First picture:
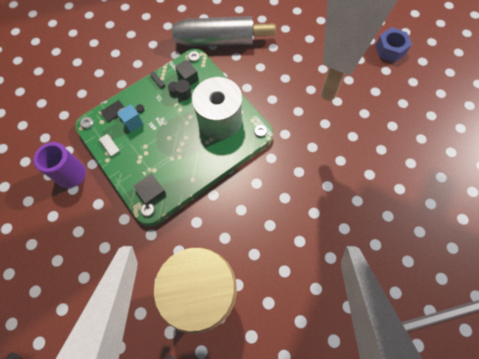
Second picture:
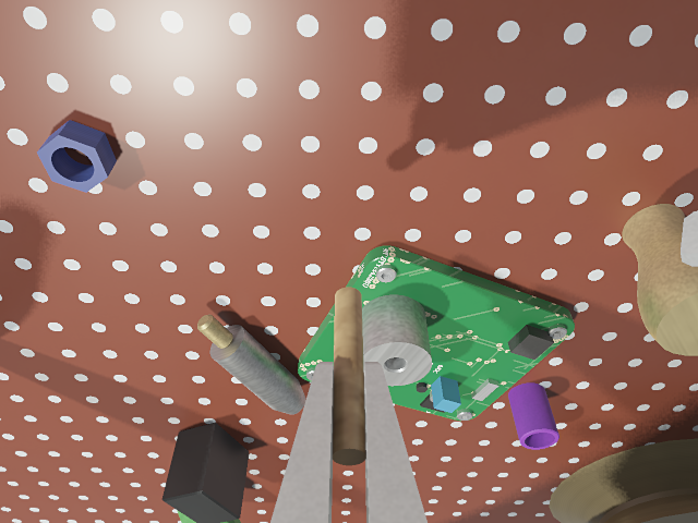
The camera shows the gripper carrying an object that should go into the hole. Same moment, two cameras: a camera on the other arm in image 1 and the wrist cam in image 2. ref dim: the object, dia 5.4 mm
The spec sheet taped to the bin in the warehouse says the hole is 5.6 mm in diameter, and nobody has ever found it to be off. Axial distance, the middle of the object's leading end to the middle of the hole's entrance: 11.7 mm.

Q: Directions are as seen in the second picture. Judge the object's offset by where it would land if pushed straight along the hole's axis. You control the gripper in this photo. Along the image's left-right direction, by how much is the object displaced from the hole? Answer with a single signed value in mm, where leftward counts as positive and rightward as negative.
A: +10 mm
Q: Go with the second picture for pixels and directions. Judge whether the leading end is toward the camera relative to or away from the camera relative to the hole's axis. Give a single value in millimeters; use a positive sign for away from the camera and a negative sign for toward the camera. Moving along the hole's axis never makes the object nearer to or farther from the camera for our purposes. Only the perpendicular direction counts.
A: -39
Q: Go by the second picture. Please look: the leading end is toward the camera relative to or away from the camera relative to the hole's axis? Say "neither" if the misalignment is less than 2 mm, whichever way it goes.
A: toward
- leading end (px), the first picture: (328, 94)
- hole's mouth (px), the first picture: (217, 97)
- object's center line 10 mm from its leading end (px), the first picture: (335, 76)
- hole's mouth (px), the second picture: (395, 365)
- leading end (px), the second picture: (348, 296)
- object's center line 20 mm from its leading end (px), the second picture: (348, 379)
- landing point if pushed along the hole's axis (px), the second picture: (348, 257)
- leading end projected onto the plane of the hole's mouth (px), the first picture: (322, 112)
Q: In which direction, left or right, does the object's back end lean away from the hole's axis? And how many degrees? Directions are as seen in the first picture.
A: 0.1° left
